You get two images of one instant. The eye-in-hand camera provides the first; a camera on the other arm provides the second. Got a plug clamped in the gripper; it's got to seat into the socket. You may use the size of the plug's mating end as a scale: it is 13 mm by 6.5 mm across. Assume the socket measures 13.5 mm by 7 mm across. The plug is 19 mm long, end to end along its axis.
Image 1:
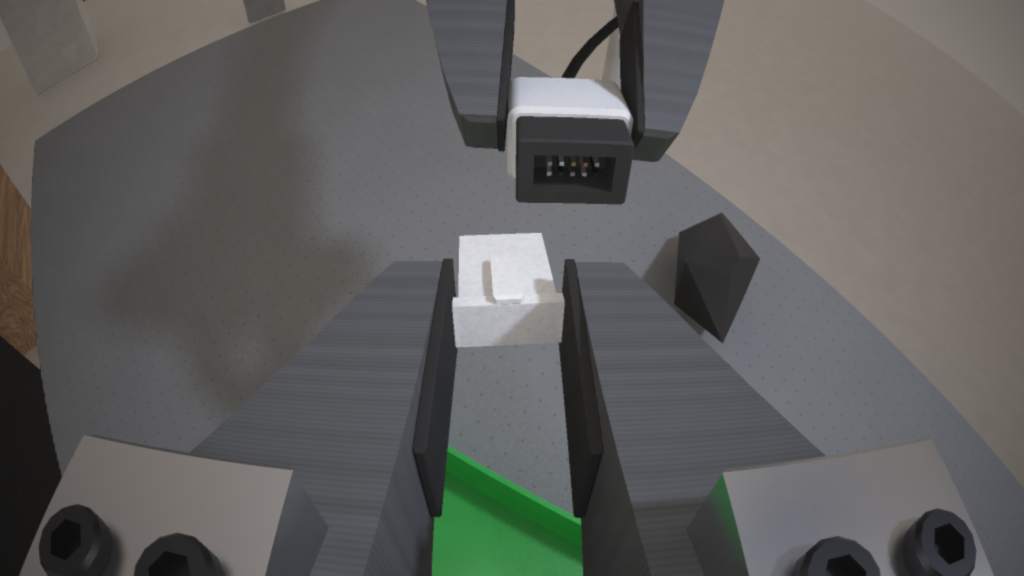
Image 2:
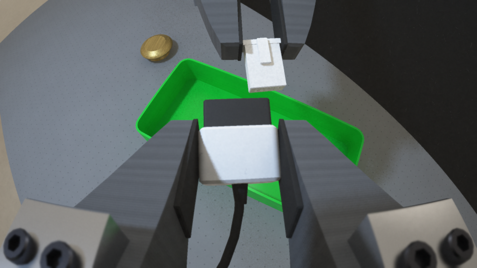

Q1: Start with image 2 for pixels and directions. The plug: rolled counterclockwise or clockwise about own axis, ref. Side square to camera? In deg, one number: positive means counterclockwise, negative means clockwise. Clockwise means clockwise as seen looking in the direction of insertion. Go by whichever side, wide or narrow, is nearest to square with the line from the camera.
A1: 12
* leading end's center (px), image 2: (267, 89)
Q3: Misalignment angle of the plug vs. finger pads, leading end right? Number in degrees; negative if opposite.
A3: 4
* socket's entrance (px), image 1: (574, 174)
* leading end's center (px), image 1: (500, 250)
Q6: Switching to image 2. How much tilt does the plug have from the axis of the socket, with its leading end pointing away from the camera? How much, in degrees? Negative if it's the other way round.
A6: 10
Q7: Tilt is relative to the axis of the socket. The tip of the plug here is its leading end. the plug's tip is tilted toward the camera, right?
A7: no
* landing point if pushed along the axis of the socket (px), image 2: (269, 113)
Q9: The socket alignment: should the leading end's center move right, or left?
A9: left
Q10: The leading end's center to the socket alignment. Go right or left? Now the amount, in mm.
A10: left, 10.9 mm
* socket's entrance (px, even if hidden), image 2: (235, 105)
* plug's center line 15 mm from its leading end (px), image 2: (261, 51)
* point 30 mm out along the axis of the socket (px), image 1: (596, 307)
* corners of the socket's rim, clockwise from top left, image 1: (534, 155), (616, 157), (611, 192), (532, 190)
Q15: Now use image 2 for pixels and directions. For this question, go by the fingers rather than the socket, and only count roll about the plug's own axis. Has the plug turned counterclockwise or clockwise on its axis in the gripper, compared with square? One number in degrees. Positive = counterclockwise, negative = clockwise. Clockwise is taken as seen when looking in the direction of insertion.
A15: 0
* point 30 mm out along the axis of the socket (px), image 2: (232, 29)
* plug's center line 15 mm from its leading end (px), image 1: (506, 307)
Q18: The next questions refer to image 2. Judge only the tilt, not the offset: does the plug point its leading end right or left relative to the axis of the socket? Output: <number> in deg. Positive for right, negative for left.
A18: 3
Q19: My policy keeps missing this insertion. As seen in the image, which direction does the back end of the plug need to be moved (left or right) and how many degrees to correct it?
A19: Right, 3 degrees
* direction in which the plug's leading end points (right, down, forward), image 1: [-0.08, -0.58, 0.81]
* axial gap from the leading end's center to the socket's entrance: 9.4 mm
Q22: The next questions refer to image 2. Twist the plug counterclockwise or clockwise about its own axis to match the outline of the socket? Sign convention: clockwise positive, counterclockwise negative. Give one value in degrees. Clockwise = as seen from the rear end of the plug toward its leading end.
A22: 0
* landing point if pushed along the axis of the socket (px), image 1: (501, 215)
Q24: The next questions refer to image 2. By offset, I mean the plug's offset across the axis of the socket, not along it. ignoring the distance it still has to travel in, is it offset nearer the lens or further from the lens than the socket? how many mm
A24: further from the lens, 10.3 mm
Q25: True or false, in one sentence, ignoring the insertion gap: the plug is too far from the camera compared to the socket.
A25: True, it is too far from the camera.
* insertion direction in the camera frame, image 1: [0.00, -0.71, 0.70]
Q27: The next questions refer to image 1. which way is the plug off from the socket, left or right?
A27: left
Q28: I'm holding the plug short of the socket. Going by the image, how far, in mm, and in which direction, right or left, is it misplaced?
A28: 12.8 mm, left
